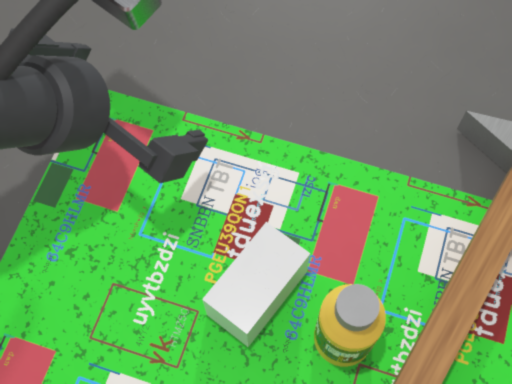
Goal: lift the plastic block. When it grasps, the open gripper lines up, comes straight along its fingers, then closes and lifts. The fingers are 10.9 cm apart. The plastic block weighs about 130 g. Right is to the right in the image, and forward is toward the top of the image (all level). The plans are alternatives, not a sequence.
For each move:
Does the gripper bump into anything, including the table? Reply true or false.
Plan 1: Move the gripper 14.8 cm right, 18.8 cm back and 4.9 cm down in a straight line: true
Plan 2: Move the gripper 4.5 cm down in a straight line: false
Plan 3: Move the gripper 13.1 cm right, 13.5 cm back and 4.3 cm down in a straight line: true
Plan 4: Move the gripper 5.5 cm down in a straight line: false
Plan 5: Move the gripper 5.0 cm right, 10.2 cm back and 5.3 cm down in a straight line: true
